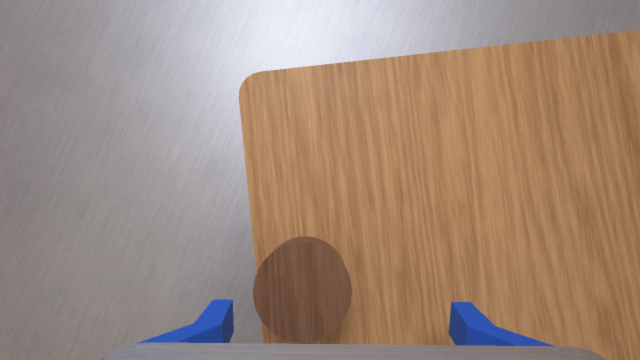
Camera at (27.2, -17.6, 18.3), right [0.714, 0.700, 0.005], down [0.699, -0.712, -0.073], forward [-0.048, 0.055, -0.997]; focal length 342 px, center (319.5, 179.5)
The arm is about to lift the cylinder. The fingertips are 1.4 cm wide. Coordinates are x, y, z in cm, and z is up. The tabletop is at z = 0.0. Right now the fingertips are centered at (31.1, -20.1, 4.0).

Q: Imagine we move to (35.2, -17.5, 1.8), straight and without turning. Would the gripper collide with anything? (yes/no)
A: yes
